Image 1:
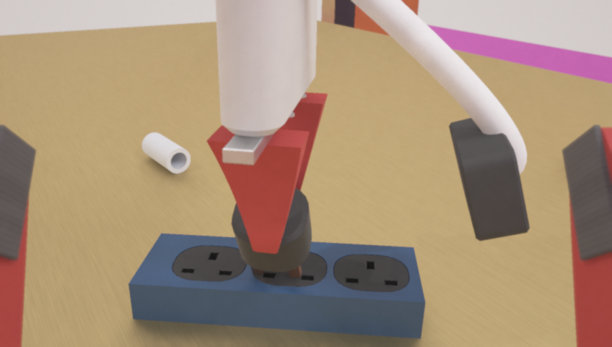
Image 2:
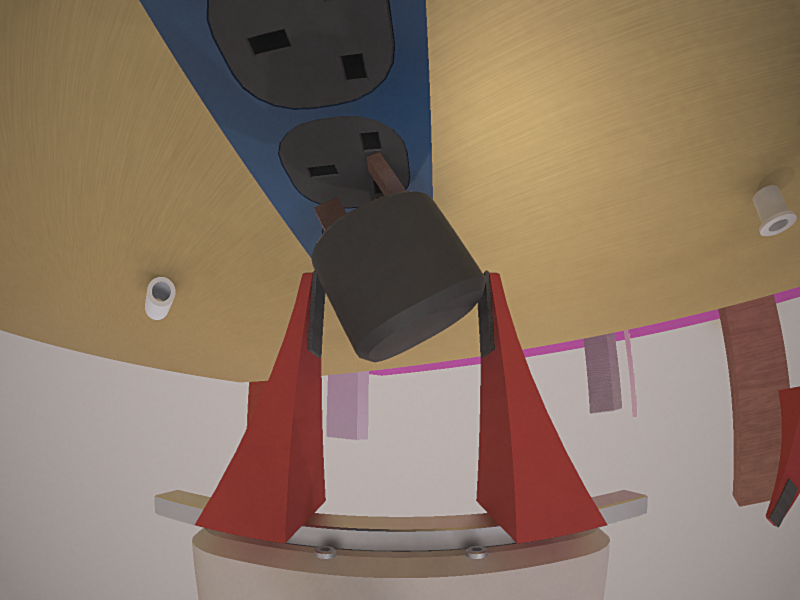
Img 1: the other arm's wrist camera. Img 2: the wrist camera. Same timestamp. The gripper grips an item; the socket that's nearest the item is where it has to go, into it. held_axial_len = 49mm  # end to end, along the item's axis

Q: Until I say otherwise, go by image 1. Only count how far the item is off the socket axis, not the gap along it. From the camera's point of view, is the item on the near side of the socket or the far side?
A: The far side.

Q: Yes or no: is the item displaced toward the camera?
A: No

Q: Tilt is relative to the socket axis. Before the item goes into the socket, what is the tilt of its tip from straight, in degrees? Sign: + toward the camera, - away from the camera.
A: -28°

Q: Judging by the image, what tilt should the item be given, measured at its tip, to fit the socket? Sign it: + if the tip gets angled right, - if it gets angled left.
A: -6°

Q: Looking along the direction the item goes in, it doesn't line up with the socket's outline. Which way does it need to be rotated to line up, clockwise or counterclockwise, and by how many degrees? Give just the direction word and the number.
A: counterclockwise 5

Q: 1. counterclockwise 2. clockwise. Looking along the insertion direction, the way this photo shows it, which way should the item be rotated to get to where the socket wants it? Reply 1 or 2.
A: 1

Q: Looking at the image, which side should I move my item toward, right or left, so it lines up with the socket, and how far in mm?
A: Right, 5.9 mm
